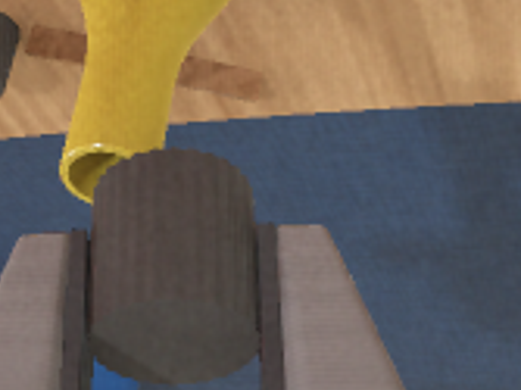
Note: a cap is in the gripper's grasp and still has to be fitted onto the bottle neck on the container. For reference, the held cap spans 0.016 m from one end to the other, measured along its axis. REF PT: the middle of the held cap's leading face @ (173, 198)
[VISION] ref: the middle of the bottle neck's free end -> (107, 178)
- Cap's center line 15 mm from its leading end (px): (174, 332)
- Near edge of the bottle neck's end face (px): (112, 147)
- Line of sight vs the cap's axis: 53°
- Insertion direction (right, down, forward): [0.16, -0.82, 0.55]
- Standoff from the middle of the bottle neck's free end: 4.3 mm
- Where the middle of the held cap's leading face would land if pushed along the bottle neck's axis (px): (178, 166)
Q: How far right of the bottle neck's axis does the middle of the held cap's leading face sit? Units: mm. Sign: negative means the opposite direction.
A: 6.8
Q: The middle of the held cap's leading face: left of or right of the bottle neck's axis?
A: Right
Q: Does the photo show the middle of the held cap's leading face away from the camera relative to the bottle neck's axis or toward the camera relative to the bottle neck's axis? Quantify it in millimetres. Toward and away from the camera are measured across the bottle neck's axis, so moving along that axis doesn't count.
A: Toward, 4.1 mm
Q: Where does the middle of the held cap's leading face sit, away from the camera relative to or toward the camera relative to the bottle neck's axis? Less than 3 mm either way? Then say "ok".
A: Toward
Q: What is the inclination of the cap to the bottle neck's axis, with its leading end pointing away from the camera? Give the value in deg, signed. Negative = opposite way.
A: 0
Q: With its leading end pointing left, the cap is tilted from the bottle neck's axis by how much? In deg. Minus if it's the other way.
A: 8
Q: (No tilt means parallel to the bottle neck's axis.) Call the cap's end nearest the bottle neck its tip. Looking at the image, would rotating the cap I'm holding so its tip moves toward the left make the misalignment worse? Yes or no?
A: Yes
